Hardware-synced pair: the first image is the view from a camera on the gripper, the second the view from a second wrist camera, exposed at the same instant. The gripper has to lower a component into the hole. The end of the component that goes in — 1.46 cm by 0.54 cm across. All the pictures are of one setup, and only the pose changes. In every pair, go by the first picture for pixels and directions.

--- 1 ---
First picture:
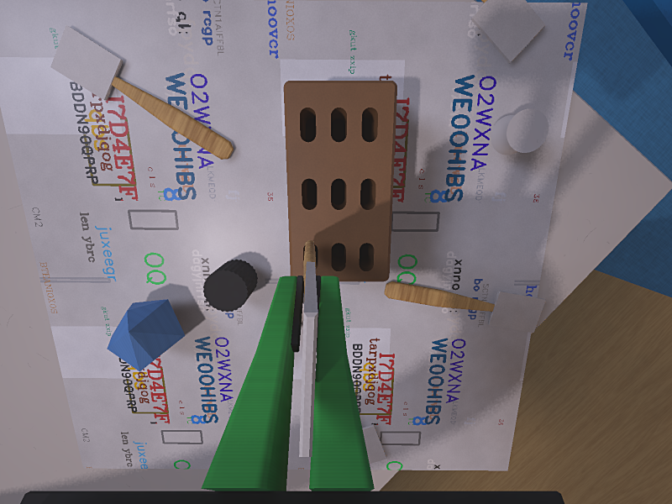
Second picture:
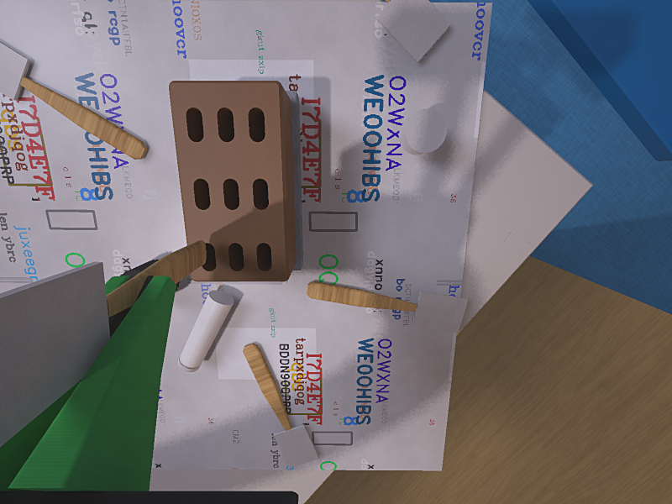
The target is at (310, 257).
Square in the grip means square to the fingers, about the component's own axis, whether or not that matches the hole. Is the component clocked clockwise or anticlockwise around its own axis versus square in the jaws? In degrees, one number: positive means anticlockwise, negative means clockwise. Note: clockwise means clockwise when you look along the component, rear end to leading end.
-3

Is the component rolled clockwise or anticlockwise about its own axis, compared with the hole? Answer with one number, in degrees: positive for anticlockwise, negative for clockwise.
-3
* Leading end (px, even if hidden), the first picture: (309, 251)
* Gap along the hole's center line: 6 mm

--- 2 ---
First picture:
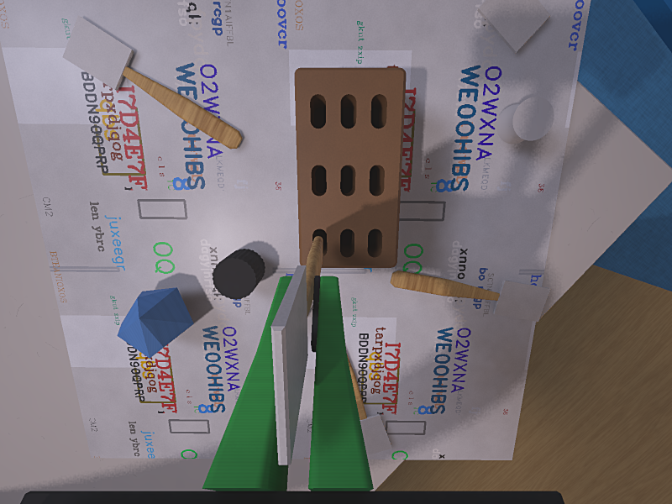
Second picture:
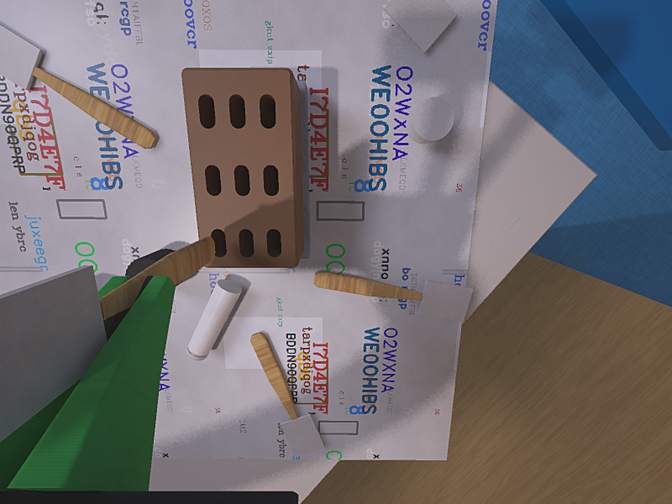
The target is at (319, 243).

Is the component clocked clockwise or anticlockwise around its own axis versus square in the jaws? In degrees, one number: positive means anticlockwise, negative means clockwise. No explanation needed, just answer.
0

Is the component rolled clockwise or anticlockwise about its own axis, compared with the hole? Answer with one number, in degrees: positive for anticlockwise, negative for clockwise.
0
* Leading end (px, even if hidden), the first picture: (318, 247)
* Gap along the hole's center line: 11 mm

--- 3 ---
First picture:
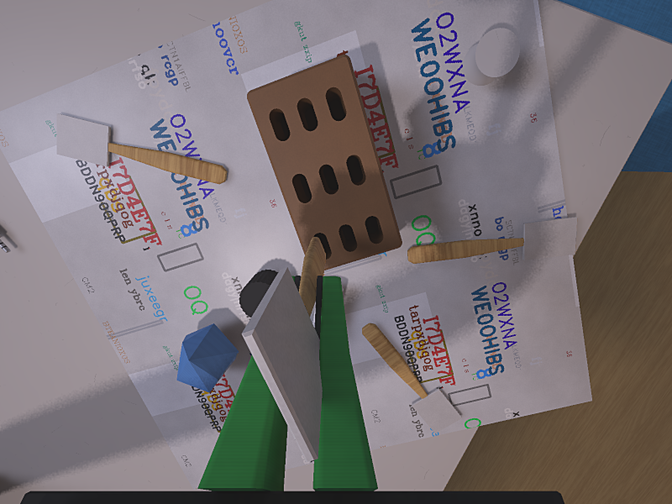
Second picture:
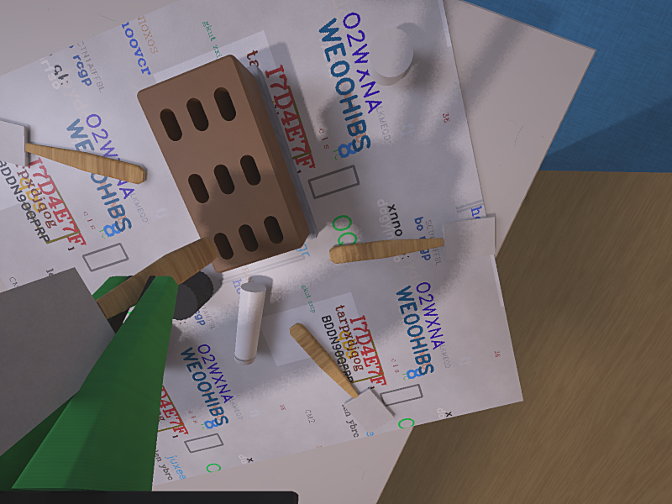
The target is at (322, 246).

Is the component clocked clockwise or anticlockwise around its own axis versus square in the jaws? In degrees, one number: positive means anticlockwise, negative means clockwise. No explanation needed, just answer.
21

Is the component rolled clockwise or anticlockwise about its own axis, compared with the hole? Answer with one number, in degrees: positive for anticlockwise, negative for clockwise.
3
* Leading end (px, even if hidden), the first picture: (318, 247)
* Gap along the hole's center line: 15 mm

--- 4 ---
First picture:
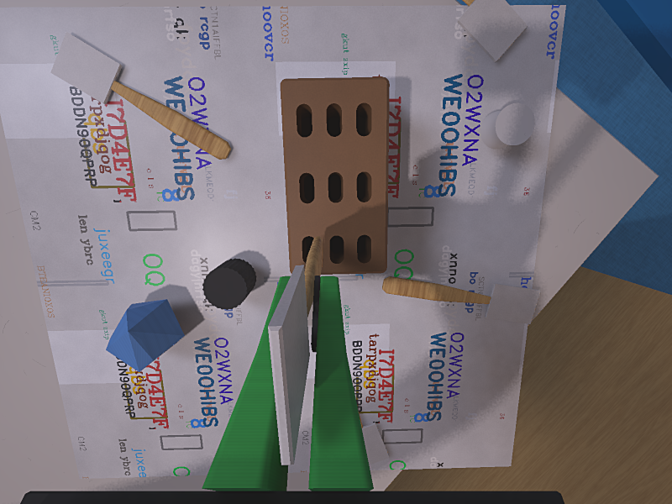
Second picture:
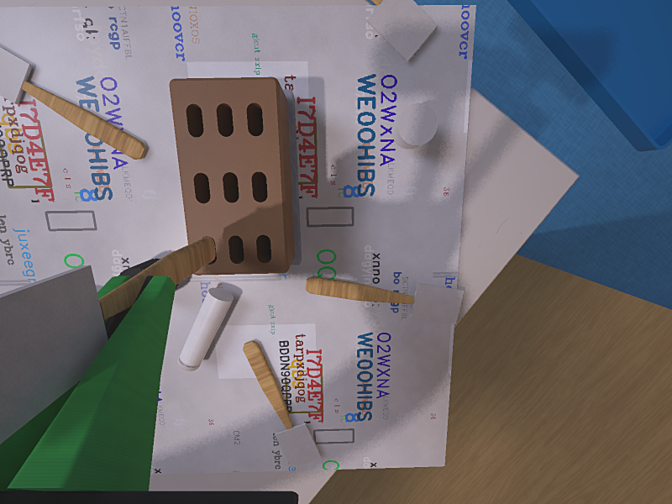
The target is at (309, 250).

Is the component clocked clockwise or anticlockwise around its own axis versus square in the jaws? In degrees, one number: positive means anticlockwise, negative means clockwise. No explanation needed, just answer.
2

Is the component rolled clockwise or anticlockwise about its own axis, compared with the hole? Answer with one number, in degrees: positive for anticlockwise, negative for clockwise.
1
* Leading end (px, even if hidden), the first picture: (318, 247)
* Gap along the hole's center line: 10 mm

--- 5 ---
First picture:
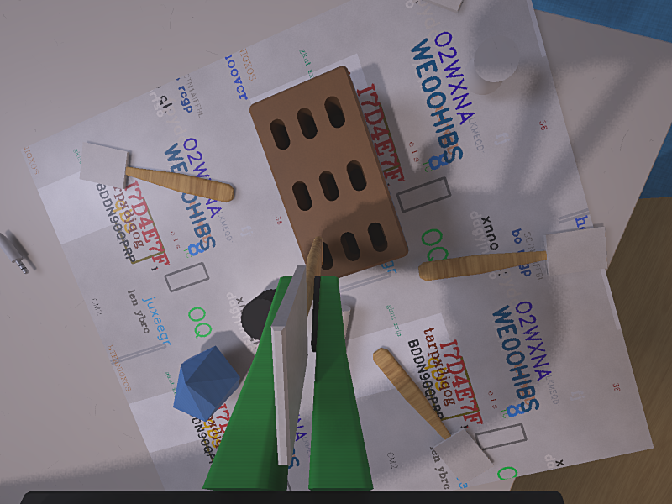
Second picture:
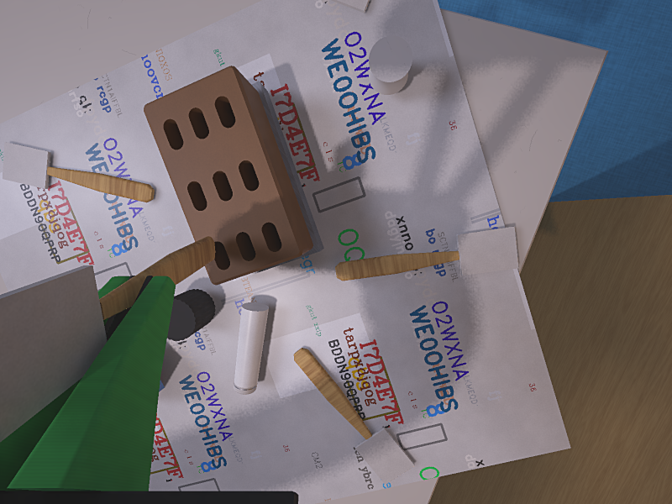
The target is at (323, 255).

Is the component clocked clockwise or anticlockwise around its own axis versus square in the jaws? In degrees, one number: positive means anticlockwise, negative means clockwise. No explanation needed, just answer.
0

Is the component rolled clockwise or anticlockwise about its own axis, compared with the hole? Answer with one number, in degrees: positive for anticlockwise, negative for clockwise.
-20
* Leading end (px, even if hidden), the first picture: (318, 247)
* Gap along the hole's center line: 6 mm
